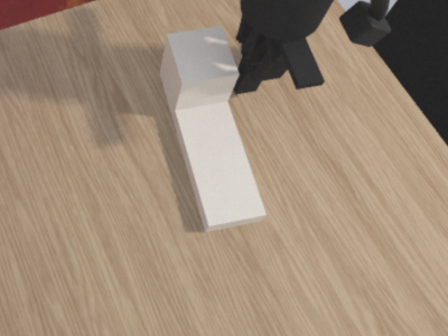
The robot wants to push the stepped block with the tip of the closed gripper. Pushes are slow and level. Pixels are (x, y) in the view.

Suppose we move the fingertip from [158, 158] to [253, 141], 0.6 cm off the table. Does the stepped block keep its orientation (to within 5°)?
No.

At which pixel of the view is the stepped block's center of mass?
[203, 106]

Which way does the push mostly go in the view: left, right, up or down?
right
